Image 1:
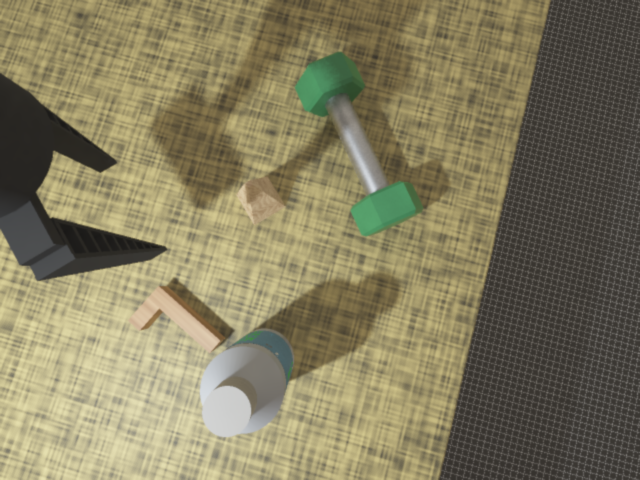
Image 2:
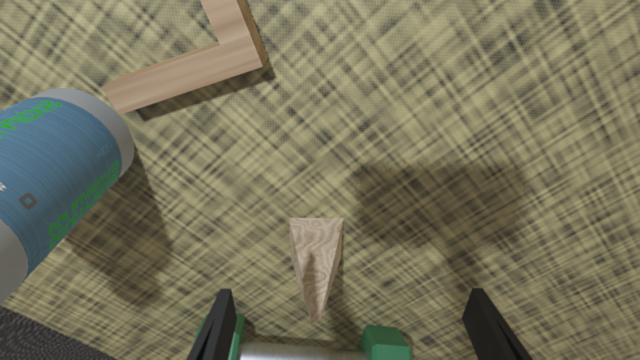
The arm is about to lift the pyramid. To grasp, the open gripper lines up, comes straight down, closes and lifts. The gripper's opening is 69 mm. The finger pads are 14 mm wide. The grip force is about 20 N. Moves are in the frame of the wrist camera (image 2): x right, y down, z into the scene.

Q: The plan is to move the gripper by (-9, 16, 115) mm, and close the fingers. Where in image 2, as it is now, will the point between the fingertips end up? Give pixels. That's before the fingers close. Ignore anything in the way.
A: (320, 263)

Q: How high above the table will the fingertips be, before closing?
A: 25 mm

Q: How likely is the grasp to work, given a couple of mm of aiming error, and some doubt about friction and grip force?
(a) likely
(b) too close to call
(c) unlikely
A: a

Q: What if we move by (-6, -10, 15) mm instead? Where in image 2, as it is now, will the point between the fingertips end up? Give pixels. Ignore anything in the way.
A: (328, 259)

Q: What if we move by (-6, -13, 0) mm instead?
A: (331, 260)
